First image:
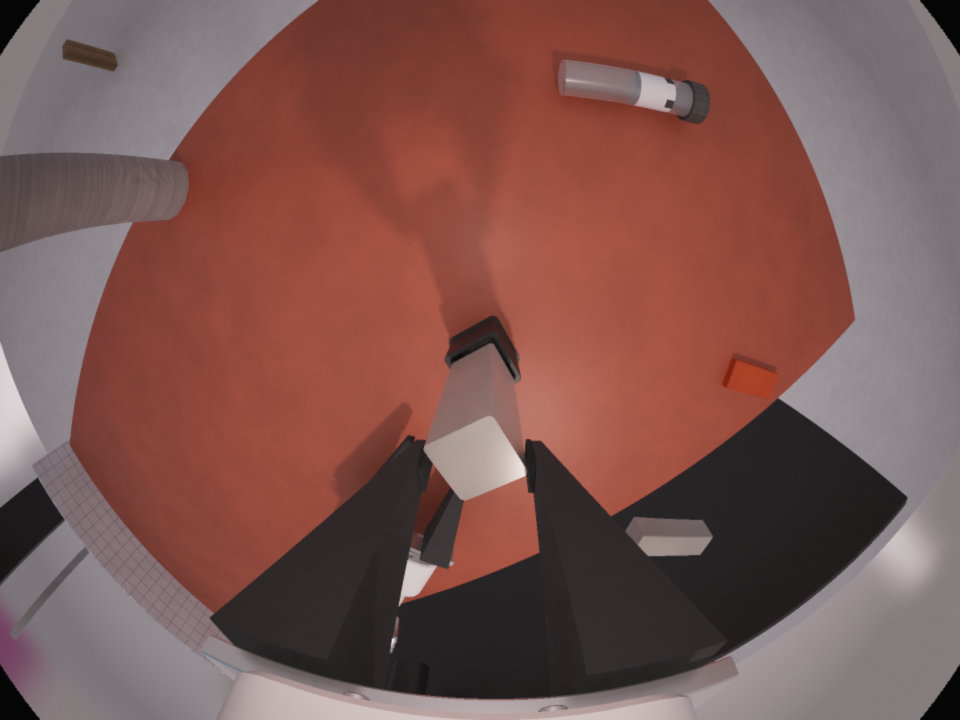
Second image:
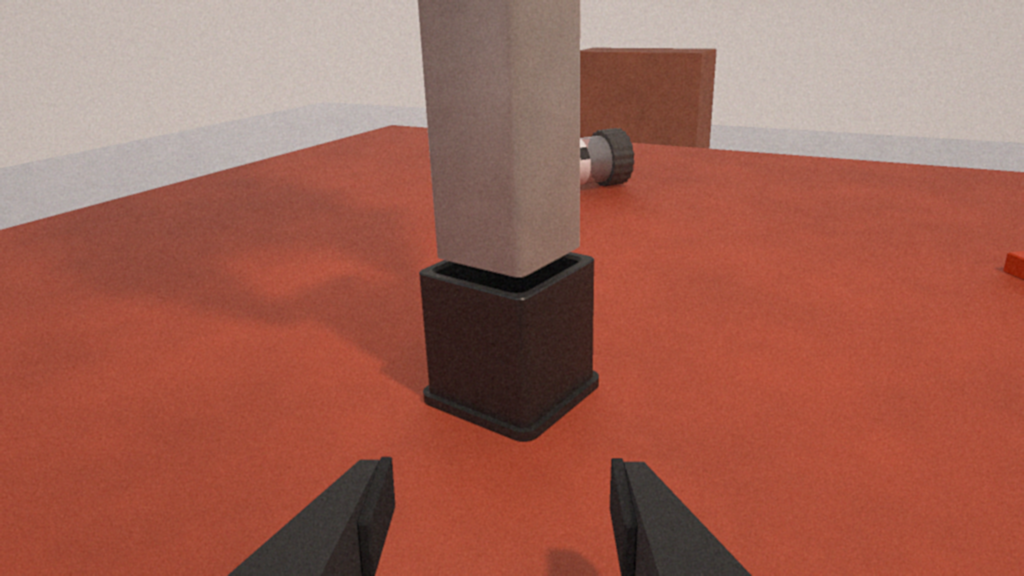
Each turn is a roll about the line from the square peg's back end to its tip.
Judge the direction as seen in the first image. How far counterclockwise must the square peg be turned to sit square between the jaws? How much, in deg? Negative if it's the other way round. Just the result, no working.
-29
